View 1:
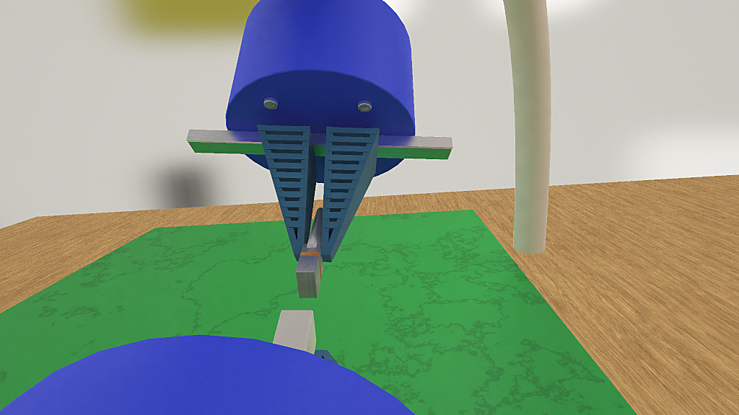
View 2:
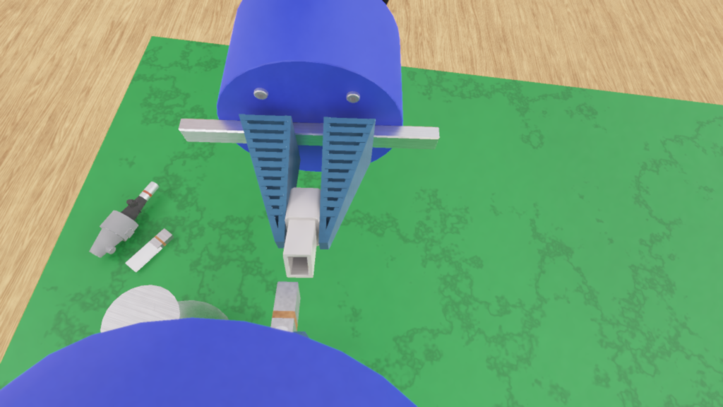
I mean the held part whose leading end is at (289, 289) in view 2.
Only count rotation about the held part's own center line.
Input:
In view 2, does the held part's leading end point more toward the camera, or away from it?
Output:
Away

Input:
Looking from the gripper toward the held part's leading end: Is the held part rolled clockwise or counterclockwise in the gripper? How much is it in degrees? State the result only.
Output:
Clockwise, 3°

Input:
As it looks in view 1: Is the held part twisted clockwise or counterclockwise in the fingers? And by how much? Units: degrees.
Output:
Counterclockwise, 3°
